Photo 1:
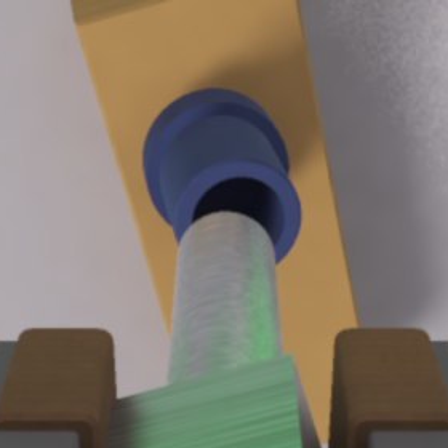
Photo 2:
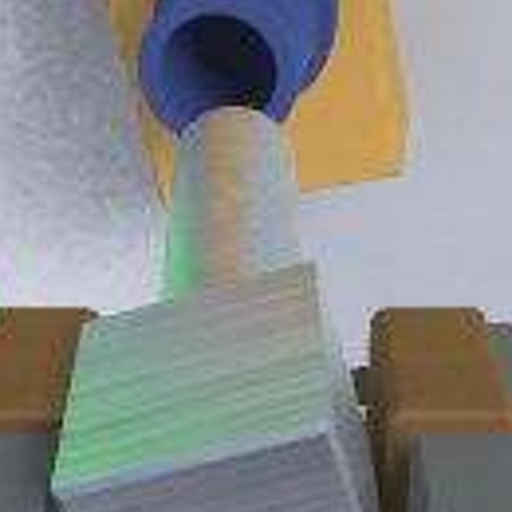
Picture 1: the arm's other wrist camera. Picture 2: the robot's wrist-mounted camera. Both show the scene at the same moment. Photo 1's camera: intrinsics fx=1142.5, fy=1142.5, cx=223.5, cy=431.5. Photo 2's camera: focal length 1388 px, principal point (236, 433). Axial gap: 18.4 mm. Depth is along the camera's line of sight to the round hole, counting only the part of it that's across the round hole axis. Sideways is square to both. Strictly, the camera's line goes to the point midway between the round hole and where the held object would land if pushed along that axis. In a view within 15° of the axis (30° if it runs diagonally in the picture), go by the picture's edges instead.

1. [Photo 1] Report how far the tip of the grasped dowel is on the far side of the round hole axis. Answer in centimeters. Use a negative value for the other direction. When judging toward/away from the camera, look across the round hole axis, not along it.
-0.46

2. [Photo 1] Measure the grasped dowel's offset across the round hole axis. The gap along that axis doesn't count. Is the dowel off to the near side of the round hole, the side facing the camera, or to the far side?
near

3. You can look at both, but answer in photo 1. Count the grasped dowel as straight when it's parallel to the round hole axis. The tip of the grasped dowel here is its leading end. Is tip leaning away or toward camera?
away

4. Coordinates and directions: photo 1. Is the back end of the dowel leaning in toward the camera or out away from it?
toward

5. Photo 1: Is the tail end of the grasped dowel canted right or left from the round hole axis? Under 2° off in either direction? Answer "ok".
Left

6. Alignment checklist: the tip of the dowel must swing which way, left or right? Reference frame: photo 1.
left

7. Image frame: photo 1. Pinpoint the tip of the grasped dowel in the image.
(225, 257)

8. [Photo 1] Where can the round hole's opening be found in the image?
(238, 222)

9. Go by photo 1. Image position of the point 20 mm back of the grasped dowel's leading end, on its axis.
(226, 333)

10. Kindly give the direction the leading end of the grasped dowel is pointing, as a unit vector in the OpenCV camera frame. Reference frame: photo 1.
[0.00, -0.54, 0.84]

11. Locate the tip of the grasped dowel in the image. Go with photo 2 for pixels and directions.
(233, 165)

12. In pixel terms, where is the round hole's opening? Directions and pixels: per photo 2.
(217, 73)

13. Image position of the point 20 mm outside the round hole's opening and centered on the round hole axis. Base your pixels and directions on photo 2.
(184, 137)

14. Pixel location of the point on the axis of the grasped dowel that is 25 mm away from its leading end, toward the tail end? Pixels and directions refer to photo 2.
(233, 276)

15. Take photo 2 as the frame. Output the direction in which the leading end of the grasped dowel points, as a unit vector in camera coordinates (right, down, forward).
[0.00, -0.54, 0.84]

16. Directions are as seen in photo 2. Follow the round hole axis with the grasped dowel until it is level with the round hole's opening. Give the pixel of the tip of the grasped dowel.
(259, 104)

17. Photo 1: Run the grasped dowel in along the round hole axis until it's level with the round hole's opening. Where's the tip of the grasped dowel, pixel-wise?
(205, 202)

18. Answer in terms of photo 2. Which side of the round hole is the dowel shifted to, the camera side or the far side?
The far side, 1.0 mm.
